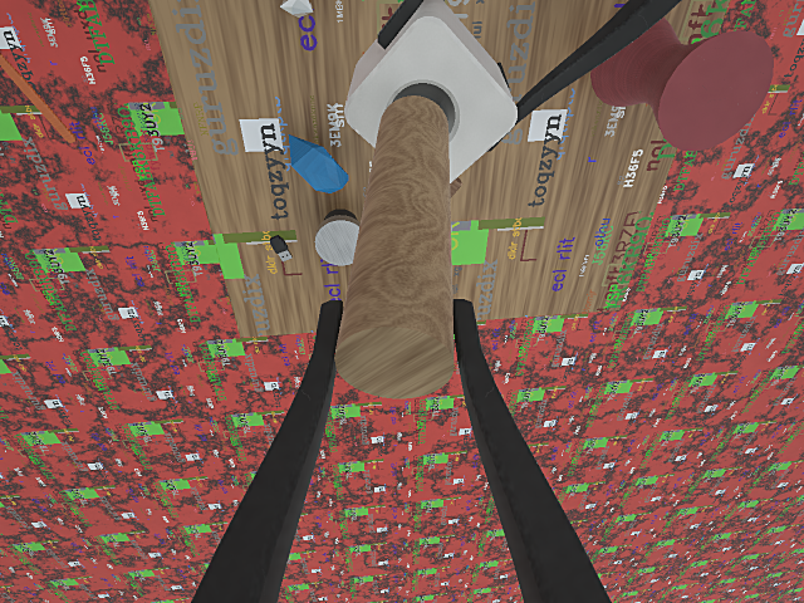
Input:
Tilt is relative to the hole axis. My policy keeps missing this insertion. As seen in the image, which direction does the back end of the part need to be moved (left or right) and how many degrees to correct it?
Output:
Right, 2.8 degrees
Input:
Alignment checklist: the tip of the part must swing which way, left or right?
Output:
left
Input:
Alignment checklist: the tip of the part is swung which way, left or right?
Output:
right
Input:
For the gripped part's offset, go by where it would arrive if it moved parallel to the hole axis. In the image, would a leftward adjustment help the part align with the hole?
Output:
No
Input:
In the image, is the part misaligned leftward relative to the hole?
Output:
Yes
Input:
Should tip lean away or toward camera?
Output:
away
